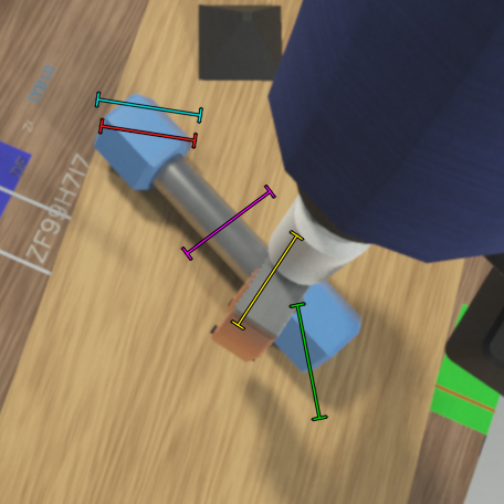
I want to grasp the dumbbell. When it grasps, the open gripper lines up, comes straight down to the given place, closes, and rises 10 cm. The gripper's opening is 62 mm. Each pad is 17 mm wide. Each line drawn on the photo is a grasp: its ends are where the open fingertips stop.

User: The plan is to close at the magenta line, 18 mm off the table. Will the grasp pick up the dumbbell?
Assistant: Yes
